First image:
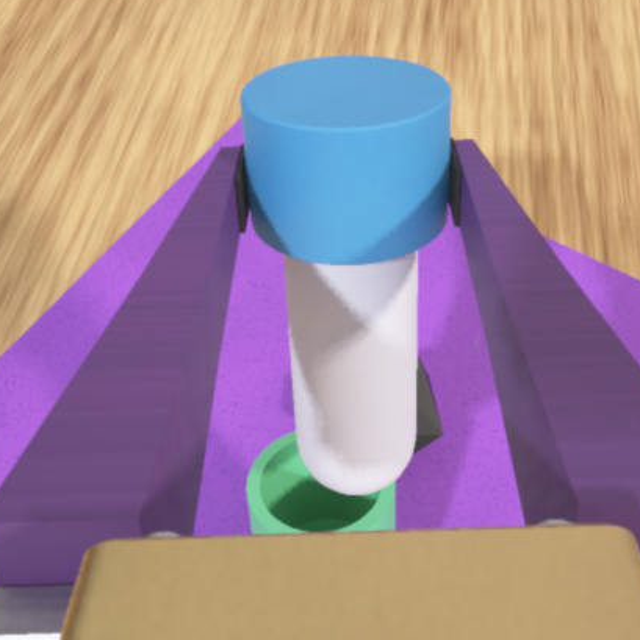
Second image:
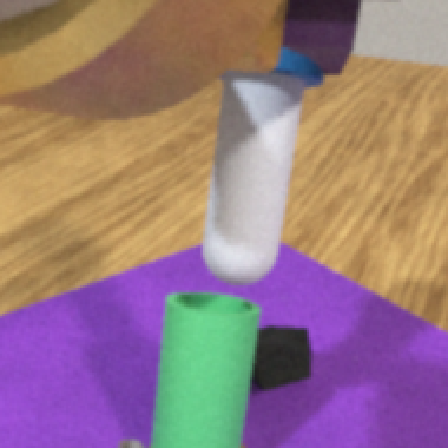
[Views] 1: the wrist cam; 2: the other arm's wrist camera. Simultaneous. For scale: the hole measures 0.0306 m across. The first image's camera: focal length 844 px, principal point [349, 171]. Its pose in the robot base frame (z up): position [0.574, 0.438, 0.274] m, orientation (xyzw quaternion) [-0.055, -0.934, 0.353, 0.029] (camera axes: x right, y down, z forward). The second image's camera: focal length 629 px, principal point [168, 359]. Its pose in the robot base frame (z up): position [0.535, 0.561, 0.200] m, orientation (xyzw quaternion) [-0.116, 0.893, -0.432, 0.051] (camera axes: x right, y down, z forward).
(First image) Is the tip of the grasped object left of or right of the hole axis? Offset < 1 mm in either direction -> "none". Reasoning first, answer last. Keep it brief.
Tip at [357, 474], hole at [321, 480]
Gap along the axis ≈ 10.3 mm
Pushed straight in, it lands at [358, 504]
Its miss has a component of 36.1 px right
Scale that way ≈ 4.07 px/mm
Offset = 36.1 / 4.07 = 8.9 mm
=> right
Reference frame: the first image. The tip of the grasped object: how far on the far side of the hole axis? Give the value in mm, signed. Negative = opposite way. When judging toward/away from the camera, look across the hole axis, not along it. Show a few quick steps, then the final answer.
The first image: tip at [357, 474], hole at [321, 480]
The second image: tip at [234, 284], hole at [213, 303]
Let g be the gap along the axis, d the offset away from the first image's camera, and s the offset to the right in the first image
s ≈ 8.9 mm
In the first image it looks 0.7 mm out along the axis: 0.67 g + 0.74 d - 0.02 s = 0.7
In the second image it looks 7.9 mm out along the axis: 0.98 g + 0.22 d - 0.05 s = 7.9
Solving: g = 10.4 mm, d = -8.2 mm
=> -8.2
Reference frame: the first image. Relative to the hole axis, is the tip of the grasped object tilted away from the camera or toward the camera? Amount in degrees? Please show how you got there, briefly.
Tip at [357, 474]
50 mm back along its center line: [352, 298]
If it were straight, that would be at [352, 303]
The difference has a component of 5.1 px away from the camera
At about 2.9 px/mm, that's 5.1 / 2.9 = 1.8 mm
Its rear end leans asin(1.8 / 50) = 2° that way, so its tip points toward the camera
=> 2° toward
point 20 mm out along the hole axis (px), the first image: [317, 421]
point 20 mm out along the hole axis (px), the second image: [219, 252]
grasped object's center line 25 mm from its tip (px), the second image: [244, 215]
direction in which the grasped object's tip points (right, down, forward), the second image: [-0.11, 0.95, 0.28]
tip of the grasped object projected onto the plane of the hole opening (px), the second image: [231, 311]
